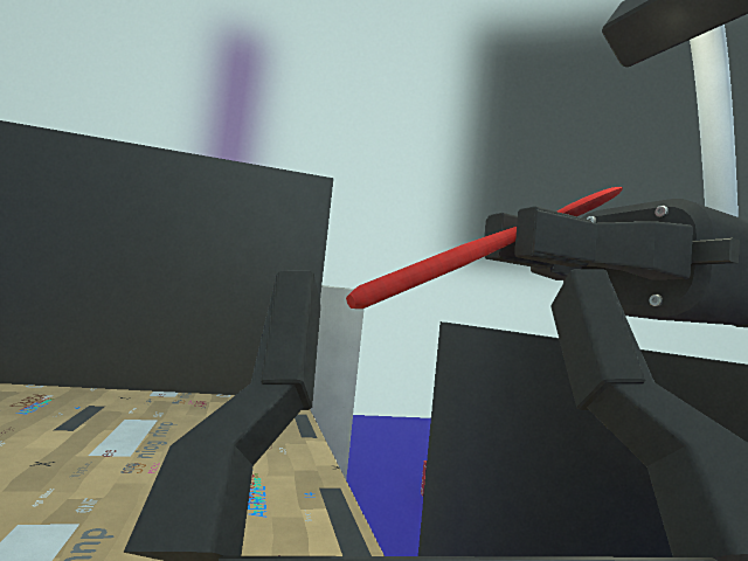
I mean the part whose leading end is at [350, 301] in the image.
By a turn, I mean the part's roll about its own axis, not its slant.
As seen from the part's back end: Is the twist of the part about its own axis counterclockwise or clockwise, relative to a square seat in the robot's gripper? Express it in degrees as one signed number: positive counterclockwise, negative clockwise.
-16
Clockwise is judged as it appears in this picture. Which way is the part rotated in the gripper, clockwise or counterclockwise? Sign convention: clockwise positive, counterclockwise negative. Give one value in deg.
-16
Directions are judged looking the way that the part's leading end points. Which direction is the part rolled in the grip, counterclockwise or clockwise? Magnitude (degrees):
16 deg clockwise
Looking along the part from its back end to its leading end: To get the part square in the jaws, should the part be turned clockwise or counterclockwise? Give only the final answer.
Counterclockwise
